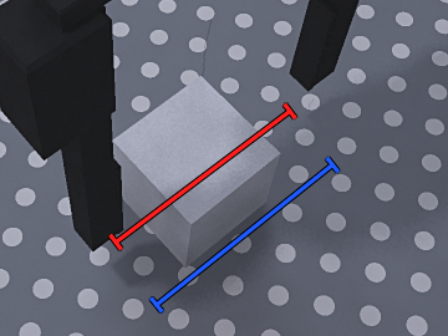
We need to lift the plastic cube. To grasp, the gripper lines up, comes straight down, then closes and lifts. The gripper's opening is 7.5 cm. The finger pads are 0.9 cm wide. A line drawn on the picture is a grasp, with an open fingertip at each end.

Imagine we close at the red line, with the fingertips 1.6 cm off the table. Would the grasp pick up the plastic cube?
Yes
